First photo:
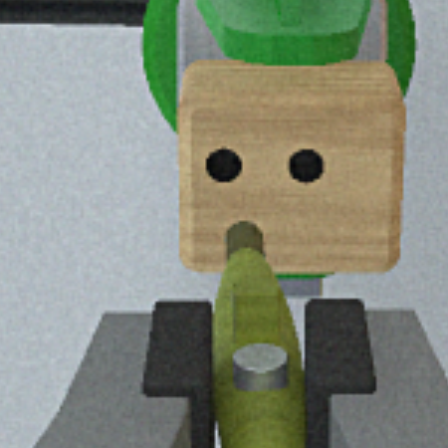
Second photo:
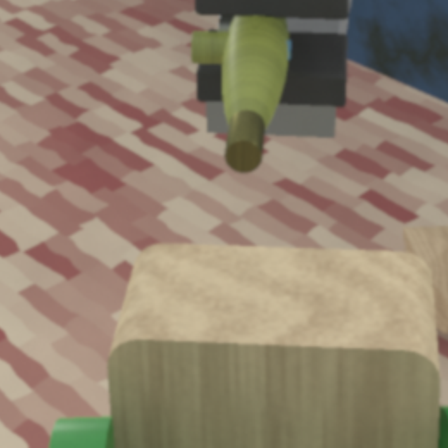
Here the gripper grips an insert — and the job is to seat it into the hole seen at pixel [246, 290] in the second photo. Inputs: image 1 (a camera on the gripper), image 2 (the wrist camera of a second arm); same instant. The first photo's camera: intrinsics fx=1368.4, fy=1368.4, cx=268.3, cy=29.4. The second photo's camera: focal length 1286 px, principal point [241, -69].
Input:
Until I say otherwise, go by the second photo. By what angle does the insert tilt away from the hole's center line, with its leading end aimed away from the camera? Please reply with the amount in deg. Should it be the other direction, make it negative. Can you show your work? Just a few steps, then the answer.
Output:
Leading end at [243, 157]
30 mm back along its center line: [256, 56]
If it were straight, that would be at [261, 47]
The difference has a component of 9.5 px further from the camera
At about 6.28 px/mm, that's 9.5 / 6.28 = 1.5 mm
Its tail end leans asin(1.5 / 30) = 3° that way, so its leading end points nearer to the camera
Answer: -3
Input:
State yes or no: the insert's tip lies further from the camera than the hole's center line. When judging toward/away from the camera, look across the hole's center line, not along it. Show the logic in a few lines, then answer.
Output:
The second photo: leading end at [243, 157], hole at [246, 290]
The first photo: leading end at [243, 238], hole at [223, 165]
Let g be the gap along the axis, d the offset away from the second photo's camera, and s the offset to the right in the second photo
s ≈ -2.5 mm
In the second photo it looks 15.4 mm out along the axis: 0.6 g - 0.8 d - 0.01 s = 15.4
In the first photo it looks 2.9 mm across the axis (right is positive): 0.98 d + 0.19 s = 2.9
Solving: g = 30.2 mm, d = 3.4 mm
Answer: Yes
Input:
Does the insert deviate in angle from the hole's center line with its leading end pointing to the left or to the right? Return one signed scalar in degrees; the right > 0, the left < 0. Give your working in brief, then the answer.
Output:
Leading end at [243, 157]
30 mm back along its center line: [256, 56]
If it were straight, that would be at [261, 47]
The difference has a component of 4.3 px to the left
At about 7.01 px/mm, that's 4.3 / 7.01 = 0.6 mm
Its tail end leans asin(0.6 / 30) = 1° that way, so its leading end points to the right
Answer: 1
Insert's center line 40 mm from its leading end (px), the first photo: [261, 415]
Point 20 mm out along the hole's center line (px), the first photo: [220, 225]
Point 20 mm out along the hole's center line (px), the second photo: [261, 180]
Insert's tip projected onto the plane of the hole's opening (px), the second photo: [216, 314]
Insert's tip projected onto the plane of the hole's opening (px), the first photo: [245, 146]
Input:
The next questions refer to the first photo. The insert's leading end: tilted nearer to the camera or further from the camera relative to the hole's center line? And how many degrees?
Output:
Further, 2 degrees
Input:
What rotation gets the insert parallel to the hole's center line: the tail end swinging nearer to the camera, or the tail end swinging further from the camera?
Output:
Further
